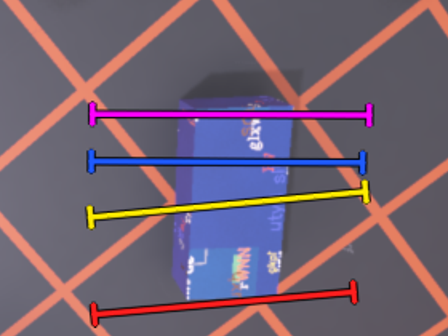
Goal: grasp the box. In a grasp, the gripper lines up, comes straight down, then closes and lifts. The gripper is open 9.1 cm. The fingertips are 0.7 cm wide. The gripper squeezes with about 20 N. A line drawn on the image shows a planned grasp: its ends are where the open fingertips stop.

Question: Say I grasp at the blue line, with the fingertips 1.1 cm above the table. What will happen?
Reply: It's held firmly, and lifts cleanly.
